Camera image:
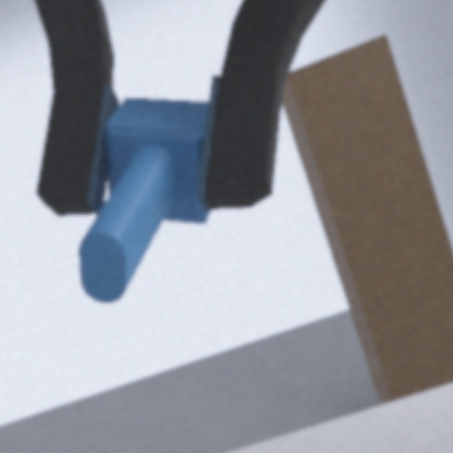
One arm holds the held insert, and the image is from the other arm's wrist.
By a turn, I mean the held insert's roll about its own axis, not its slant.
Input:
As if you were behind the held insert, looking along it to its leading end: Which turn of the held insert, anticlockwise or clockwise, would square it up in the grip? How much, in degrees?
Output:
clockwise, 8°

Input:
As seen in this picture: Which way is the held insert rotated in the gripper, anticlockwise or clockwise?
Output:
clockwise

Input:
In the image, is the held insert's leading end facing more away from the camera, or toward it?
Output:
toward

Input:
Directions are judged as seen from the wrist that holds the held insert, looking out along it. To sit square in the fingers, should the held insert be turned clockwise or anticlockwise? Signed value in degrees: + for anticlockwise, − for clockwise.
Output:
-8

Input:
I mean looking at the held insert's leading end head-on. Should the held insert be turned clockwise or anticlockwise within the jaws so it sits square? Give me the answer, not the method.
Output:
anticlockwise
